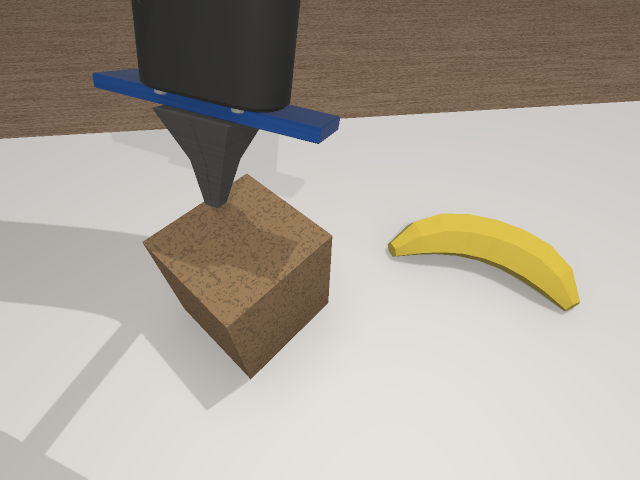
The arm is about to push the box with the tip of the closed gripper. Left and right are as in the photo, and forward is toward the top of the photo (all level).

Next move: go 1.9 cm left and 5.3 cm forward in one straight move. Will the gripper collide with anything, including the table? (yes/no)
no
